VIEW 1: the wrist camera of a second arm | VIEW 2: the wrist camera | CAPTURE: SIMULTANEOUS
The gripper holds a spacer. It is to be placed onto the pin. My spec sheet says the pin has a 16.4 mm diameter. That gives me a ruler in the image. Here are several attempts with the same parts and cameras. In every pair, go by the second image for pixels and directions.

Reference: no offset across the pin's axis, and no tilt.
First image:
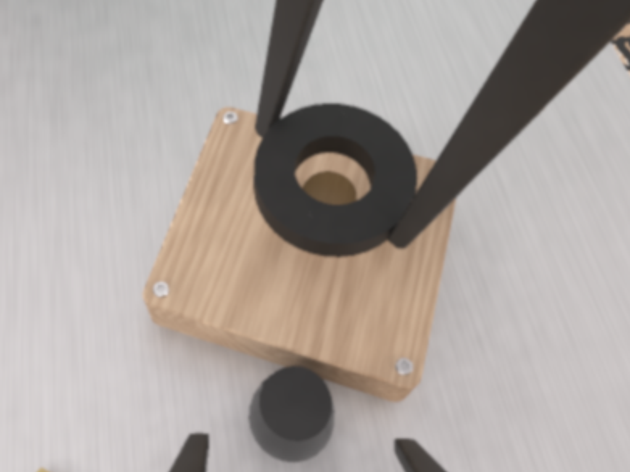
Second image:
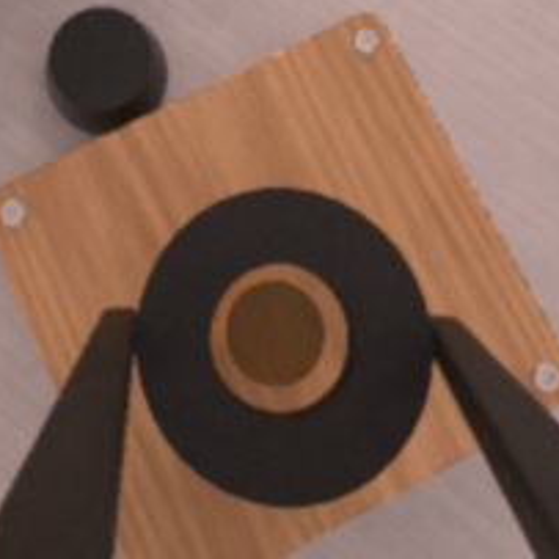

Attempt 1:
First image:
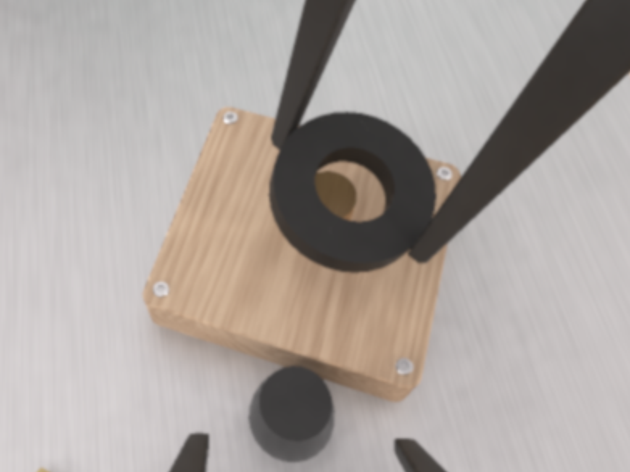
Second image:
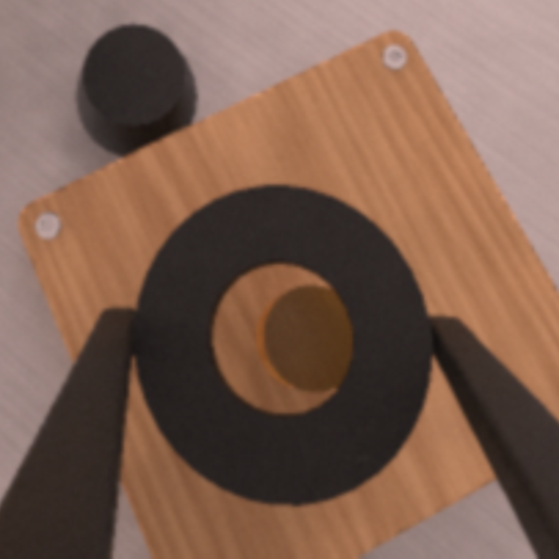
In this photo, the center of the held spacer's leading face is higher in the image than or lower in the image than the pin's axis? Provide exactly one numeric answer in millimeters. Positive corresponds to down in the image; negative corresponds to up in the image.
0.0
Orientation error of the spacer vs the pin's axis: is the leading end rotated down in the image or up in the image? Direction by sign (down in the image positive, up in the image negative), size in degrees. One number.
-0.2
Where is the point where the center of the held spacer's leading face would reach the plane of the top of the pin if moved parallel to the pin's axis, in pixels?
[278, 337]
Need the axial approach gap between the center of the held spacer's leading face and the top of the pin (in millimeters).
6.1 mm

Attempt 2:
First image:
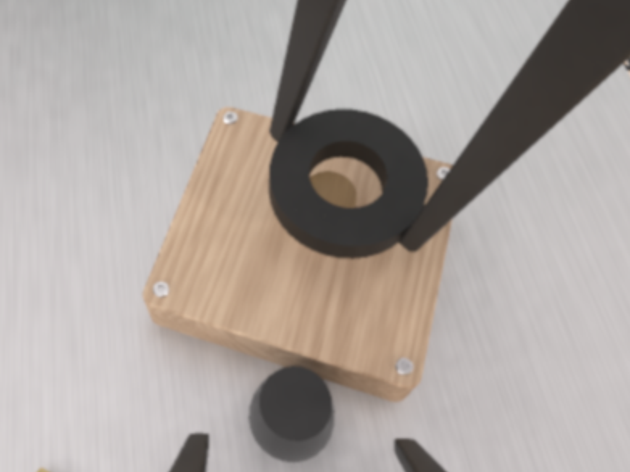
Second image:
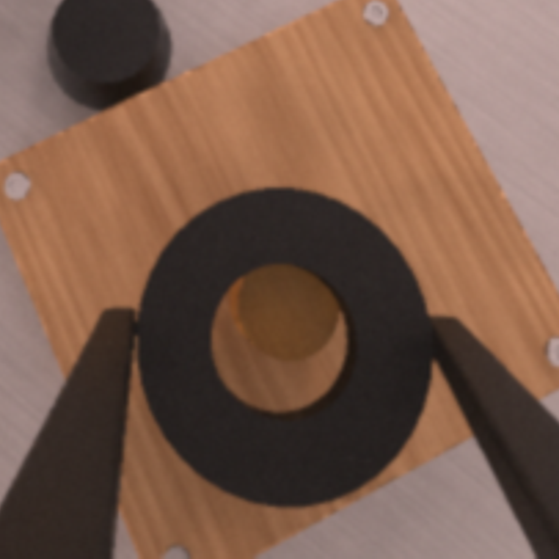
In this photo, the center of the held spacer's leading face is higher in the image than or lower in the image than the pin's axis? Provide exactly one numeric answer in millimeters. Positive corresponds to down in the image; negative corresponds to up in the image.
4.4
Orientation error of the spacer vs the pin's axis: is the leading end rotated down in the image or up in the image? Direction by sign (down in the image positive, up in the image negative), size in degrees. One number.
0.0
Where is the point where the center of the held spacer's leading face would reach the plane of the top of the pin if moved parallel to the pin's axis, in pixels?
[277, 335]
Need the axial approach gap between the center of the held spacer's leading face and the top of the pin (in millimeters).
0.2 mm
